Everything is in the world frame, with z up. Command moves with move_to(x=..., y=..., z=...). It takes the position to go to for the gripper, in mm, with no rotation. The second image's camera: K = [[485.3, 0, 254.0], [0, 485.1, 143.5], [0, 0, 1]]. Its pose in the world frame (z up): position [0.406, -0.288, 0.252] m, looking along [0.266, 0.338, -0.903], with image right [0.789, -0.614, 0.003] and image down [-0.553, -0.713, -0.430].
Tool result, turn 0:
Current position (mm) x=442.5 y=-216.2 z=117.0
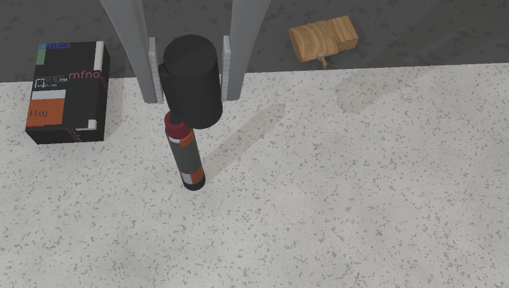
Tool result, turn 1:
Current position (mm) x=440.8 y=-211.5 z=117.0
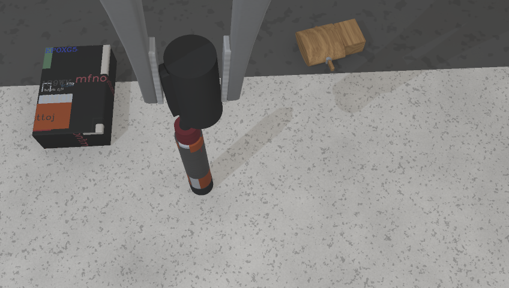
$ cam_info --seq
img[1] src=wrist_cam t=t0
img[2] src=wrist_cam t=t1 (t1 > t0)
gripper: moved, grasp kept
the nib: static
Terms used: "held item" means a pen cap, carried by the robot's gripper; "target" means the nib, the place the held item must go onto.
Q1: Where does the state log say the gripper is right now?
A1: x=440.8 y=-211.5 z=117.0
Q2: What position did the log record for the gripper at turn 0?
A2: x=442.5 y=-216.2 z=117.0
